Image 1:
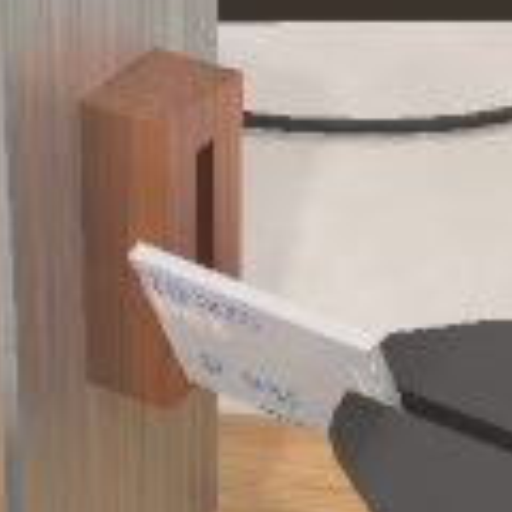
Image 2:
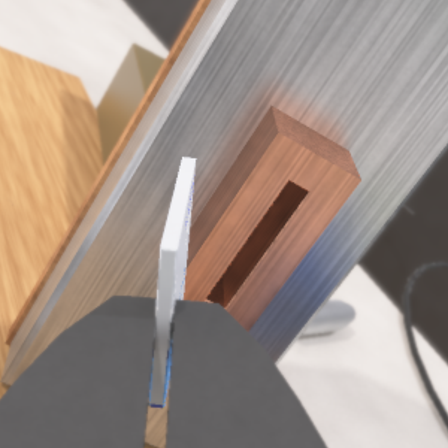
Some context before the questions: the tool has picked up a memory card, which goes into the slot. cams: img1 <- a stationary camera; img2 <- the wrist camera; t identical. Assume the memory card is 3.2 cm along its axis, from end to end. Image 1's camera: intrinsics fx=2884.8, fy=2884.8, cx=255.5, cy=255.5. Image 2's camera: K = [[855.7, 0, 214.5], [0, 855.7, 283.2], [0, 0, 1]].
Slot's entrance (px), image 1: (205, 243)
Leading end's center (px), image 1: (163, 312)
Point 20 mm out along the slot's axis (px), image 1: (356, 291)
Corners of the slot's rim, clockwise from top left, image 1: (196, 153), (214, 139), (214, 329), (197, 344)
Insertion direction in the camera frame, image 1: [-0.86, -0.27, 0.44]
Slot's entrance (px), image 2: (255, 248)
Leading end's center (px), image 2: (183, 228)
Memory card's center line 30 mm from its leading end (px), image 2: (163, 324)
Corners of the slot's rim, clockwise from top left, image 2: (289, 181), (309, 192), (225, 309), (206, 299)
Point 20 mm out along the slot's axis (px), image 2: (266, 314)
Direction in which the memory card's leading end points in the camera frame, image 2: [0.05, -0.47, 0.88]
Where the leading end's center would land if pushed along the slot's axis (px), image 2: (183, 221)
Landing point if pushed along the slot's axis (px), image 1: (145, 306)

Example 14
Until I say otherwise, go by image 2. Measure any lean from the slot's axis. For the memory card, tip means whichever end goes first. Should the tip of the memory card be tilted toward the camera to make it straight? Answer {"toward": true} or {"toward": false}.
{"toward": true}

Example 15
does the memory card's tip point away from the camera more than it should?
yes

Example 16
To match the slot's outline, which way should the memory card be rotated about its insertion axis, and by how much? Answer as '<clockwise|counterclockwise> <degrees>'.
clockwise 26

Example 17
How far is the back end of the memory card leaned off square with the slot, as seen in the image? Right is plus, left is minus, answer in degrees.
-5°

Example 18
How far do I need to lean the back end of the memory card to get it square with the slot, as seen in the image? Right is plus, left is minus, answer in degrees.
5°

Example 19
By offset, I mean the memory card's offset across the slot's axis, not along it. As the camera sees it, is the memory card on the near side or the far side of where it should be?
the near side
